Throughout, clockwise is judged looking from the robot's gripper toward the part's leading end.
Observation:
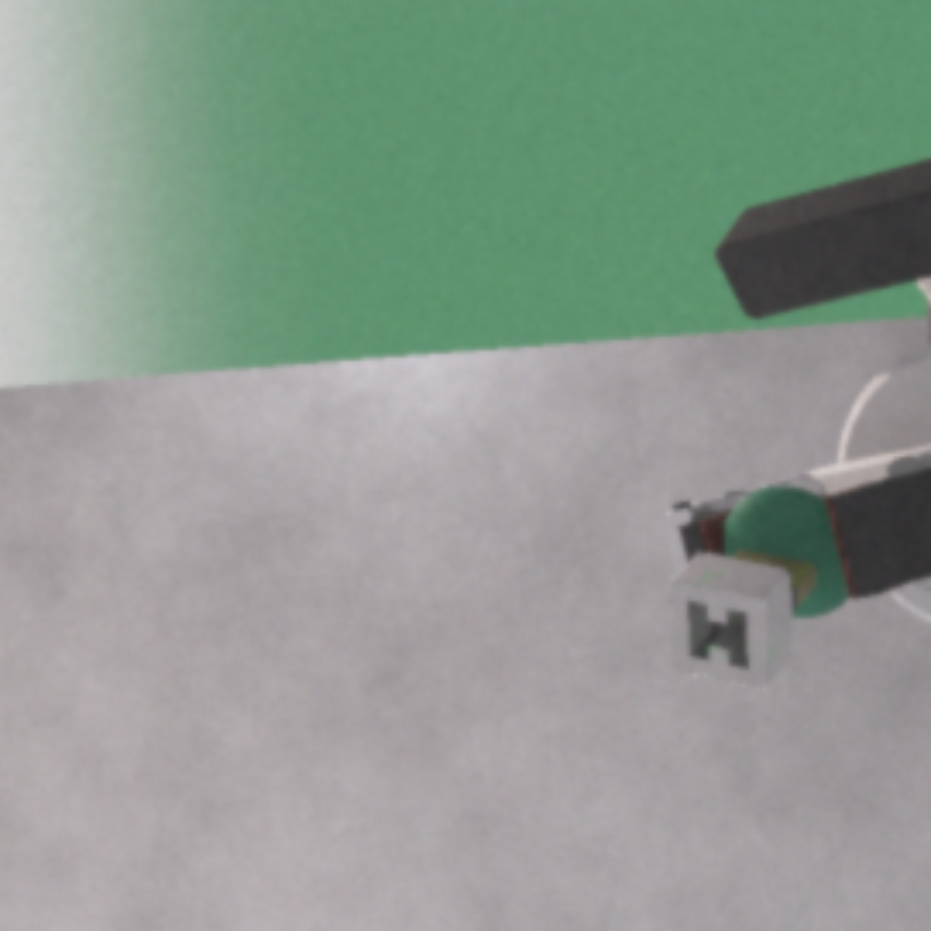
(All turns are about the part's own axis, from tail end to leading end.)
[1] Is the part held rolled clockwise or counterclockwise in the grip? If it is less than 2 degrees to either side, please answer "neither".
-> counterclockwise
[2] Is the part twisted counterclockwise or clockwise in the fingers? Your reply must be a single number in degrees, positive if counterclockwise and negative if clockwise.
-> 22
